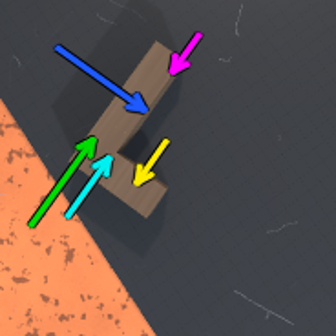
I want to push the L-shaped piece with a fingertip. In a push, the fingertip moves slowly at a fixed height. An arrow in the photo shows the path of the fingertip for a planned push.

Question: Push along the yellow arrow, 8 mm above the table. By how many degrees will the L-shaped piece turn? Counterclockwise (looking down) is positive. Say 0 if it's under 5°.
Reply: -16
